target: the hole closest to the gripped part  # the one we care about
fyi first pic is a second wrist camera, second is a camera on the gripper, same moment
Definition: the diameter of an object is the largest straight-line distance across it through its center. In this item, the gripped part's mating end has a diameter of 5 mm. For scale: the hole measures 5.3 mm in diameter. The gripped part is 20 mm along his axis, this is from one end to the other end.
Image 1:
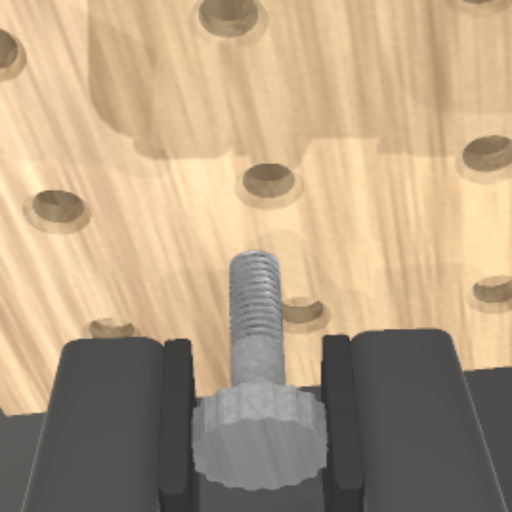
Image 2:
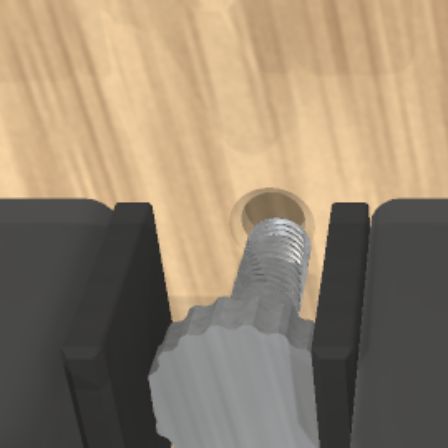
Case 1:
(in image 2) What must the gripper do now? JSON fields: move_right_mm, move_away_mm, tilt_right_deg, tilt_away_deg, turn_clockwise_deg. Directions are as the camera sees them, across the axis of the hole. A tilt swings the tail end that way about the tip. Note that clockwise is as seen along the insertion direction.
{"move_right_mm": -0.9, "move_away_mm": 2.9, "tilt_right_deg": 1, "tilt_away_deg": 0, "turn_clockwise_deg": 0}

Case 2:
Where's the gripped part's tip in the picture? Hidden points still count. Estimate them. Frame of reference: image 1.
(254, 265)

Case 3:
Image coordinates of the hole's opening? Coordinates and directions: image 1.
(268, 187)

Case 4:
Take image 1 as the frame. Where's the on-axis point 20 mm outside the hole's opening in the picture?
(272, 357)

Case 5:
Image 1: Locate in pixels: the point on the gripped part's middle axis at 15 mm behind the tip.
(258, 400)

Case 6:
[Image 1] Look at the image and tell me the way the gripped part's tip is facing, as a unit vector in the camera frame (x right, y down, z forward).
[-0.01, -0.69, 0.72]

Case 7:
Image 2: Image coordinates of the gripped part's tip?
(279, 244)

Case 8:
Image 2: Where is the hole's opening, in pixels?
(272, 225)

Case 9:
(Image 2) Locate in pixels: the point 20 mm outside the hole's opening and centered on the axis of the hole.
(241, 365)

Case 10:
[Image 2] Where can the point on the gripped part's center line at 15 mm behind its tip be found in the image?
(252, 356)

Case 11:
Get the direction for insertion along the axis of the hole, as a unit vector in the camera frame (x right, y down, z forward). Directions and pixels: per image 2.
[-0.02, -0.53, 0.84]

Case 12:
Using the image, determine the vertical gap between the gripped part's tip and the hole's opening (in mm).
8 mm

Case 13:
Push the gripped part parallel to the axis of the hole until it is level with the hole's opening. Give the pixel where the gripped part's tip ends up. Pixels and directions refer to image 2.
(289, 197)

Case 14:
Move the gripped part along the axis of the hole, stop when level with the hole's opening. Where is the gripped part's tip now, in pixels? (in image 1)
(253, 204)

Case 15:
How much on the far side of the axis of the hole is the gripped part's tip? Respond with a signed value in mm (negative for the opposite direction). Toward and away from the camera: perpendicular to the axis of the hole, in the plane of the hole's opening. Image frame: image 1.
3
